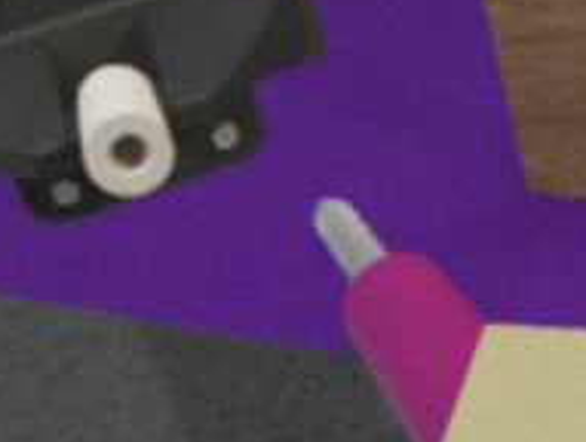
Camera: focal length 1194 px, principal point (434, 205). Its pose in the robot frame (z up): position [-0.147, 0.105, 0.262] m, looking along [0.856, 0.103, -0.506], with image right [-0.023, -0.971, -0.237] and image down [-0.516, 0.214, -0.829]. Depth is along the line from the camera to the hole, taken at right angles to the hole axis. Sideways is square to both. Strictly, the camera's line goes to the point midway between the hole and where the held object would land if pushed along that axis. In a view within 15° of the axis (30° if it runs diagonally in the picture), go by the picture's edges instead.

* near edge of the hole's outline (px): (120, 137)
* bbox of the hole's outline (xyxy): [109, 135, 149, 172]
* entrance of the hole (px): (129, 154)
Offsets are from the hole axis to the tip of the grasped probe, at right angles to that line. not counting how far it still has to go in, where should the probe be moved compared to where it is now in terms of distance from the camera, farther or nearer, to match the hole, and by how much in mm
nearer, 10.7 mm
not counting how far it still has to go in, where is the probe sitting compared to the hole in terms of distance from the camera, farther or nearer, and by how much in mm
farther, 10.7 mm
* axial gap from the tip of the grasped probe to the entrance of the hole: 2.24 cm
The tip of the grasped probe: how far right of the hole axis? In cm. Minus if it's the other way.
+2.16
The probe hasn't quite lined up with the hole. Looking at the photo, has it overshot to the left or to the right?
It has overshot to the right.
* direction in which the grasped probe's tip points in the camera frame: [-0.30, -0.29, 0.91]
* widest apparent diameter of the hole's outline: 40 px
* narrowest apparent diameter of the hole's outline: 37 px
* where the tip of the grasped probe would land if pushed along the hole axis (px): (291, 157)
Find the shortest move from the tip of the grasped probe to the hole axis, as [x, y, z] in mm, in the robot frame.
[-5.9, 21.5, 9.4]
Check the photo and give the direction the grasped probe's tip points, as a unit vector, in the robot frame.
[0.94, 0.32, -0.15]
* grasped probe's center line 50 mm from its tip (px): (429, 349)
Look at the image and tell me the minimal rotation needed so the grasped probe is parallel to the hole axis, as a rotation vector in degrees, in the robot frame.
[0, -1, 0]
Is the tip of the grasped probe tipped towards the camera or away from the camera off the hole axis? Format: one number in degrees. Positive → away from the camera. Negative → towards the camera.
+1
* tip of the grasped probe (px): (321, 202)
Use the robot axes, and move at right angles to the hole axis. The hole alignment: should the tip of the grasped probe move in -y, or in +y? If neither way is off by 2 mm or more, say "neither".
+y
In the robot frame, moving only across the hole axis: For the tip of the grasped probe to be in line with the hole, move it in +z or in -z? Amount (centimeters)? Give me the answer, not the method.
+z, 0.94 cm
